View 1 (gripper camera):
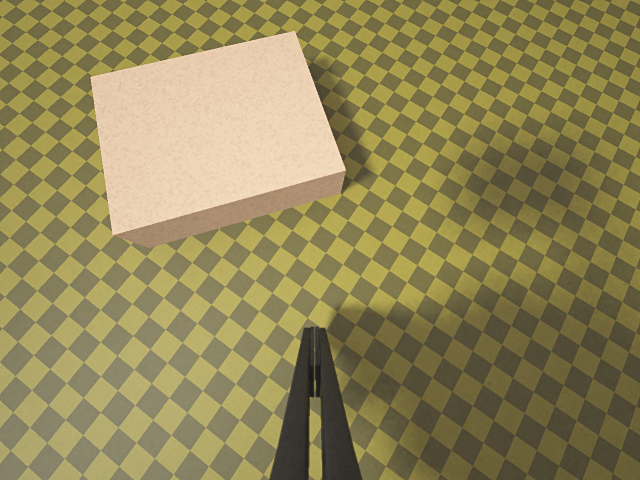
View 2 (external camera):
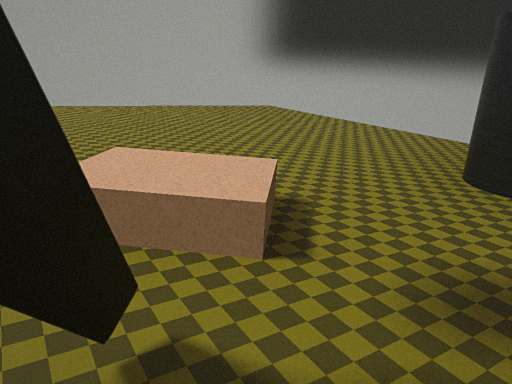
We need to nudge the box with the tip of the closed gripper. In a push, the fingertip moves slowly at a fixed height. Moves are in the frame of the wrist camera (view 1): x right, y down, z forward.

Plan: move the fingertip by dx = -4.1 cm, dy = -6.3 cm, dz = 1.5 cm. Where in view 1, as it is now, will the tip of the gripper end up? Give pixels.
(215, 174)

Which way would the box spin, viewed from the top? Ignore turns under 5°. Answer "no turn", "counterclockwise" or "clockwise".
clockwise
